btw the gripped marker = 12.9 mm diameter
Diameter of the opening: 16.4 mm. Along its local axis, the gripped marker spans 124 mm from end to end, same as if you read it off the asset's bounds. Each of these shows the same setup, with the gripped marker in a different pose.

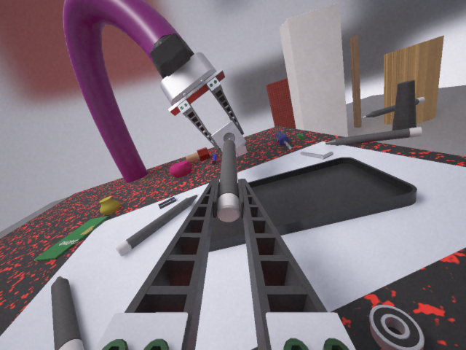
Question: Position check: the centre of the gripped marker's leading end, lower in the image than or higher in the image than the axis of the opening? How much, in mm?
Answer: lower, 0.4 mm

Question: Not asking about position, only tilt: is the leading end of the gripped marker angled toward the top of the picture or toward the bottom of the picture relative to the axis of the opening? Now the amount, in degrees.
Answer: up, 19°

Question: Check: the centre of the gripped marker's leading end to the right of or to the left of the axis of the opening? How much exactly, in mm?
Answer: left, 0.3 mm

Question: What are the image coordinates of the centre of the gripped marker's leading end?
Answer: (229,139)

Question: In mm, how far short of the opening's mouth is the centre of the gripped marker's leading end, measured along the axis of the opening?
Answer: Can't tell exactly from nearly end-on: probably 20 to 47 mm. A look from the side would settle it.

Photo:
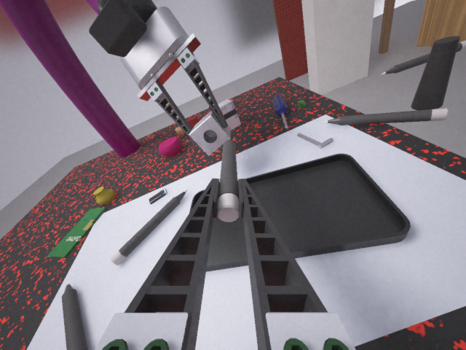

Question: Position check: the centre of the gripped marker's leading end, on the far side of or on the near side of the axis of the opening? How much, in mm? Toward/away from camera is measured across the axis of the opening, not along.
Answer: near side, 4.8 mm

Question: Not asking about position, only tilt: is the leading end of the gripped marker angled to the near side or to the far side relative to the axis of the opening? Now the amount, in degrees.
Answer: near side, 1°

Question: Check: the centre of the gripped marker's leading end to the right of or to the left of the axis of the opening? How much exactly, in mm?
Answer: right, 22.4 mm

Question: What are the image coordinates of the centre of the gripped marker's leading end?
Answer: (229,139)

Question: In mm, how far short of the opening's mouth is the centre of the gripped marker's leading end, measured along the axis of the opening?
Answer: Can't tell exactly at this size: probably 0 to 13 mm. A closer look would settle it.

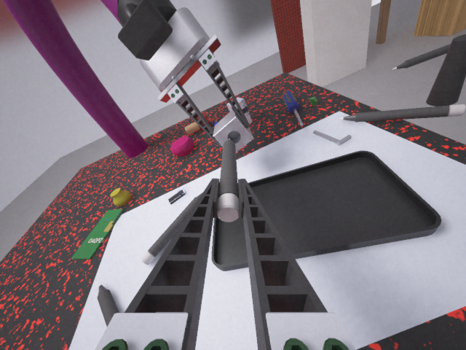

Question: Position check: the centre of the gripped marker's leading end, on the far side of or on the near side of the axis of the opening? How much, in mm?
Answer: near side, 3.1 mm

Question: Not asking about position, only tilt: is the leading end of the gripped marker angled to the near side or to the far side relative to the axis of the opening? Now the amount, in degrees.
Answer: far side, 1°

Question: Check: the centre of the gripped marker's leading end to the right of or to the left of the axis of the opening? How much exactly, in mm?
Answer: left, 5.8 mm

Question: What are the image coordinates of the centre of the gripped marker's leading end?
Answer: (229,139)

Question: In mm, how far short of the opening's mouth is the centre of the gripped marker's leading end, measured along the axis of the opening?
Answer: Can't tell exactly at this size: probably 0 to 16 mm. A closer look would settle it.

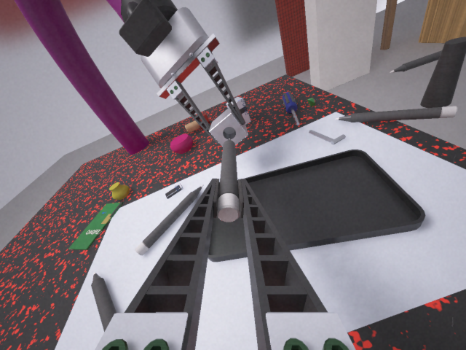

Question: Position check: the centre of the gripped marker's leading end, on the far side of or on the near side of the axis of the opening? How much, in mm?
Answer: 0.0 mm

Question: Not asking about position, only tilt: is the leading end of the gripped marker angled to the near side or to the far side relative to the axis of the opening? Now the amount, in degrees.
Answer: 0°

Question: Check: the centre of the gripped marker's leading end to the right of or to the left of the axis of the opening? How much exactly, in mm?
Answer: 0.0 mm

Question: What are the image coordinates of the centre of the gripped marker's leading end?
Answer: (229,139)

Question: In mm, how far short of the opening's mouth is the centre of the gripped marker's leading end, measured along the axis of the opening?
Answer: Can't tell exactly at this size: probably 0 to 24 mm. A closer look would settle it.

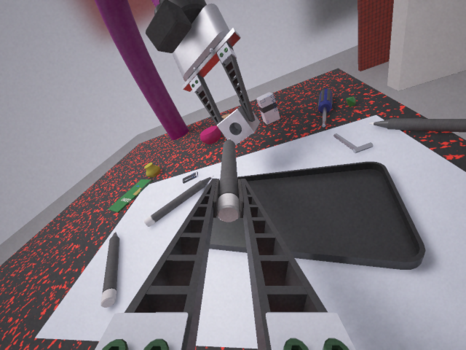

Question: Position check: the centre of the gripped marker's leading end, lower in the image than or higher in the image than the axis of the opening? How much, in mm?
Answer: lower, 3.0 mm

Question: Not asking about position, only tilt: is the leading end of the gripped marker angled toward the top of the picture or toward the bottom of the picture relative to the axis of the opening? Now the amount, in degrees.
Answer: down, 2°

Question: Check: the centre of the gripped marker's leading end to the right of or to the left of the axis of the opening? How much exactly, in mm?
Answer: right, 0.4 mm

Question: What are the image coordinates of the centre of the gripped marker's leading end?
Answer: (229,139)

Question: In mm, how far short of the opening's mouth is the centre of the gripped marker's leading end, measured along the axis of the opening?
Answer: Can't tell exactly at this size: probably 6 to 31 mm. A closer look would settle it.
